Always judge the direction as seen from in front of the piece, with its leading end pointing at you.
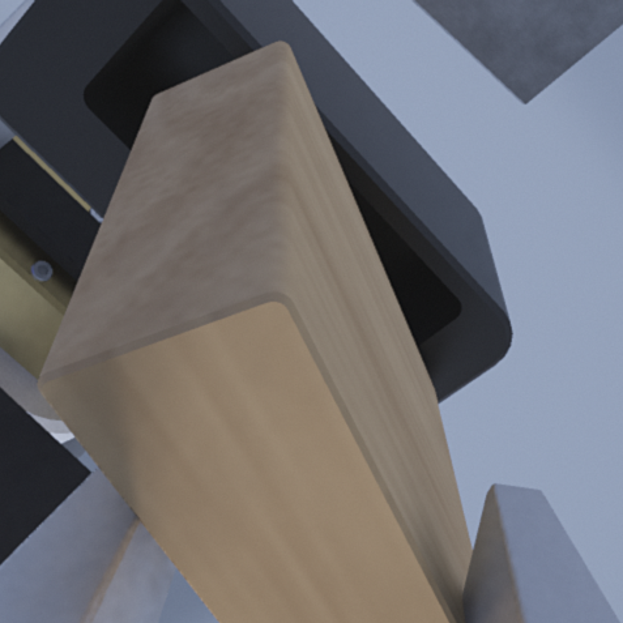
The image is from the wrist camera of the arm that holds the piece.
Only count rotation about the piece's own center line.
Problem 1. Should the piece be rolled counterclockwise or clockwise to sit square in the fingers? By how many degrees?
27 degrees counterclockwise
